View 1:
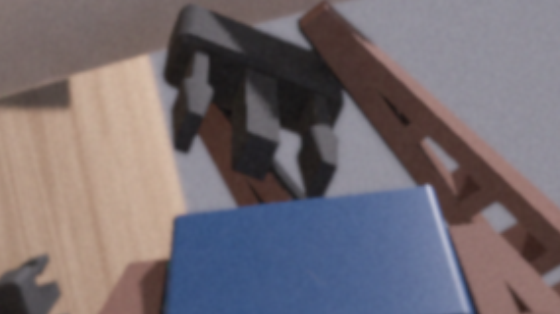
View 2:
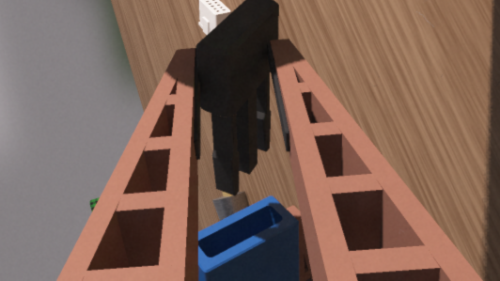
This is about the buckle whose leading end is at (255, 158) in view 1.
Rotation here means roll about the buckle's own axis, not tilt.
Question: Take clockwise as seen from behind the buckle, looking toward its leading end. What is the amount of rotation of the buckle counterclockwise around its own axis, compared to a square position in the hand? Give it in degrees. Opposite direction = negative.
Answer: -30.9

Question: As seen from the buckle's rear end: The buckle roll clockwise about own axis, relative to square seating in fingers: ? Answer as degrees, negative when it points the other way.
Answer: 30.9
